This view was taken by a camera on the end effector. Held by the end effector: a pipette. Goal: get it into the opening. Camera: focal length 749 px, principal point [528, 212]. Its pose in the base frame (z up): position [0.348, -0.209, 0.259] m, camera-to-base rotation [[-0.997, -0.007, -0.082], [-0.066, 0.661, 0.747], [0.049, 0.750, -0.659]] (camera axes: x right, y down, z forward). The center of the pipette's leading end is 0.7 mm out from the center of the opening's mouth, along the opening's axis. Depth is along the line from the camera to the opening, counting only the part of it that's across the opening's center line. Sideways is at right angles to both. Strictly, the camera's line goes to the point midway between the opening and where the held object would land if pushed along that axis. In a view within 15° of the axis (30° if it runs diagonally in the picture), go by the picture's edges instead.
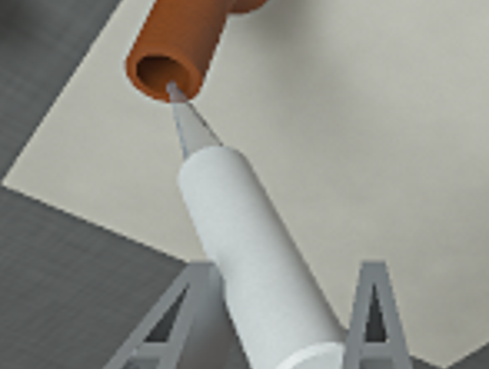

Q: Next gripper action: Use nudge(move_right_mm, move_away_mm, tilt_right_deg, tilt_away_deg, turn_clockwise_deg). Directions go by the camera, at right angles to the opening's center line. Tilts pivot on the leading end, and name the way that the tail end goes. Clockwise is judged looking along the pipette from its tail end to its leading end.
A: nudge(-2.5, -1.4, -17, 26, 0)
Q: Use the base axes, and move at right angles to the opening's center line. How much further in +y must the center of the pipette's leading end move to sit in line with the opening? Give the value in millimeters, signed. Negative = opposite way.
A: -2.5
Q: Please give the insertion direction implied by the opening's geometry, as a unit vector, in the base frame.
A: [0.00, 0.00, -1.00]
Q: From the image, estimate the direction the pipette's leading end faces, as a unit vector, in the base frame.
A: [0.46, 0.22, -0.86]
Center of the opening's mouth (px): [163, 75]
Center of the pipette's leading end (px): [171, 85]
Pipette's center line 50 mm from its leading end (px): [216, 177]
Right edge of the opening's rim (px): [190, 86]
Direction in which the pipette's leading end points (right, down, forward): [-0.52, -0.51, 0.69]
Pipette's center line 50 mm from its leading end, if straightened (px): [109, 234]
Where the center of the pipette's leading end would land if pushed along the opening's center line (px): [172, 83]
